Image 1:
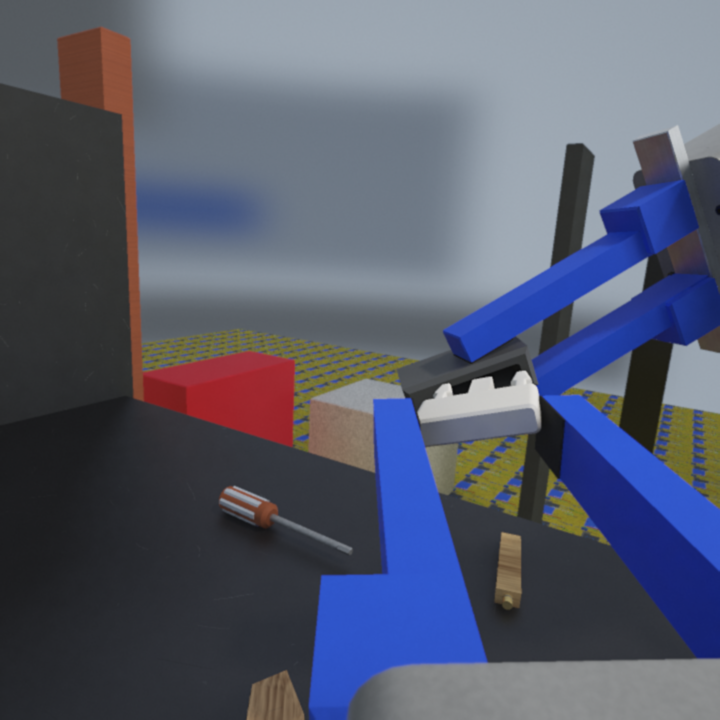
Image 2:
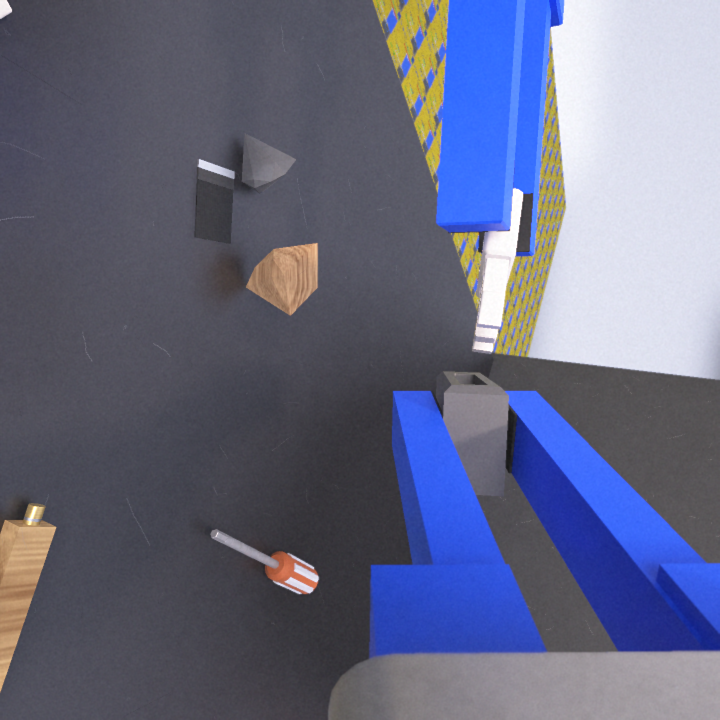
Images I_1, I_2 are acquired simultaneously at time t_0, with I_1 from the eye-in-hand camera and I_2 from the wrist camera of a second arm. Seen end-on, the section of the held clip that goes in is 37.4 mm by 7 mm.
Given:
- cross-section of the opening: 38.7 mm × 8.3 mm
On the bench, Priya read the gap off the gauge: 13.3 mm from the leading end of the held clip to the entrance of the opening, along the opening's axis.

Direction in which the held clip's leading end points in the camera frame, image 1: [0.30, -0.26, 0.92]

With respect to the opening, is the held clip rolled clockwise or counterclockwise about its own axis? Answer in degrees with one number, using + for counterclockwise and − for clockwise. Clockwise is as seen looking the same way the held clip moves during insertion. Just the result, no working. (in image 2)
-4.7

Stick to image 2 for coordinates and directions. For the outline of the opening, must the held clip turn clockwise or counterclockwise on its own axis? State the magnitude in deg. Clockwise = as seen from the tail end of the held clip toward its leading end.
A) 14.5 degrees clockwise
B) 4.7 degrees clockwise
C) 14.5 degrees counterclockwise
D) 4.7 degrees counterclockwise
D
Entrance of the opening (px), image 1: x=477, y=386
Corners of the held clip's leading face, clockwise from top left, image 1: x=441, y=384, x=525, y=370, x=529, y=387, x=444, y=400
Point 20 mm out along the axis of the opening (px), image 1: x=489, y=403

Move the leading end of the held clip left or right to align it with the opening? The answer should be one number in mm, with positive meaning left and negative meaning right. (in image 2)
4.9
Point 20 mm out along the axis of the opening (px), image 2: x=470, y=319
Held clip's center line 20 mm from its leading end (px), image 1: x=479, y=402

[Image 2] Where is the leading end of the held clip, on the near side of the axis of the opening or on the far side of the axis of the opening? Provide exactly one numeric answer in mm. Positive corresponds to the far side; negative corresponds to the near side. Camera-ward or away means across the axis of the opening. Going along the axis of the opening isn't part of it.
-0.4
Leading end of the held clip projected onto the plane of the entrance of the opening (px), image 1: x=476, y=375

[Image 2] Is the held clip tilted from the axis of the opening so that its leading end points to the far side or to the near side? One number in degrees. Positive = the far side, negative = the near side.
-17.2

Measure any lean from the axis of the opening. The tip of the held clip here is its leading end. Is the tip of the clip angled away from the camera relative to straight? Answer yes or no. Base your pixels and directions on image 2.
no
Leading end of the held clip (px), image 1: x=484, y=386

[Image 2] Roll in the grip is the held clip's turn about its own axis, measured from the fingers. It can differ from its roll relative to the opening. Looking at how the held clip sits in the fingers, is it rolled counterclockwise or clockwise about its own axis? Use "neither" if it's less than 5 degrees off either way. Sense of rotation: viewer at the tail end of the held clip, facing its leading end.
Counterclockwise

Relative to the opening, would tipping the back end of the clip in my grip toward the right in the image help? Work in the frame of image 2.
No
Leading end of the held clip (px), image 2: x=484, y=340
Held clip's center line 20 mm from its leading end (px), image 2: x=492, y=284
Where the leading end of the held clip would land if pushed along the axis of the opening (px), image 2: x=483, y=379
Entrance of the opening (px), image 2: x=468, y=378
